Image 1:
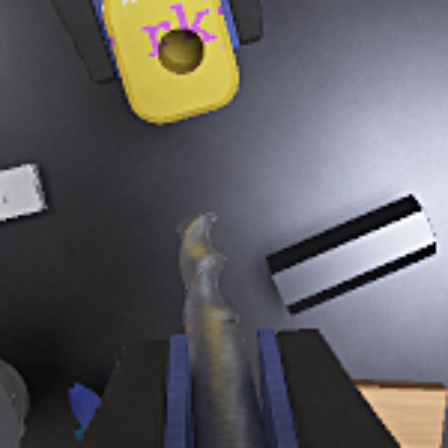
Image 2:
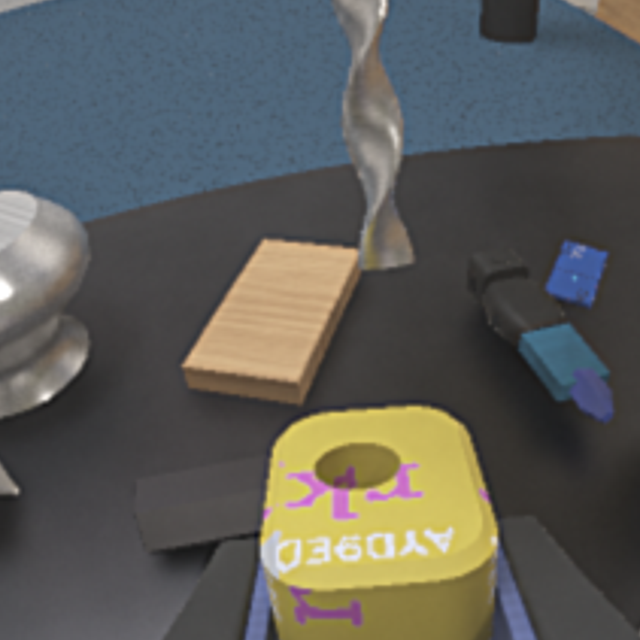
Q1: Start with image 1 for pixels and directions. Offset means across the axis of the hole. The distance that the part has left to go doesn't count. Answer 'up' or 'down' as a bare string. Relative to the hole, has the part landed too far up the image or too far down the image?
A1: down

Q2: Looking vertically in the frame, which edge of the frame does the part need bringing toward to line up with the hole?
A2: The top edge

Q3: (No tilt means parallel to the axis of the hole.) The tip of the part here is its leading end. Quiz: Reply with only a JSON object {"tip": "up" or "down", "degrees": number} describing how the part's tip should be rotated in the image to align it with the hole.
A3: {"tip": "down", "degrees": 2.5}

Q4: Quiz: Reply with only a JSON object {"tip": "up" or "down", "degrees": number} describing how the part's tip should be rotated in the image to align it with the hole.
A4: {"tip": "down", "degrees": 2.5}

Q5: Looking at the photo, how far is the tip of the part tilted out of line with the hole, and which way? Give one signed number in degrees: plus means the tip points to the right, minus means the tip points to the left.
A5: -2.9°

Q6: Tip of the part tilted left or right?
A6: Left

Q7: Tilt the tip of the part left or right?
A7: Right

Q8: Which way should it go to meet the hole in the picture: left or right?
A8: Left
